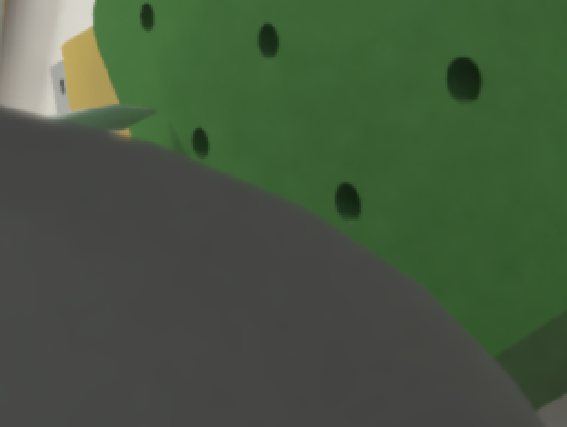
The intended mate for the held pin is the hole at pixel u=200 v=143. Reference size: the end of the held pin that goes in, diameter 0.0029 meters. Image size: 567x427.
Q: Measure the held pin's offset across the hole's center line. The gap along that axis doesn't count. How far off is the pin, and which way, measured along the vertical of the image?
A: 4 mm toward the top

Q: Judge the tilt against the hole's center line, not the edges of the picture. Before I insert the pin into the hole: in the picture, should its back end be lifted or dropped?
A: Lifted

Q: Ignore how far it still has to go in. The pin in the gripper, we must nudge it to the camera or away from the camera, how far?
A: To the camera, 7 mm.

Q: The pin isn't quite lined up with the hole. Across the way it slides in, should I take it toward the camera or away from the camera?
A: toward

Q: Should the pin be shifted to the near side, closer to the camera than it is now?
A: Yes
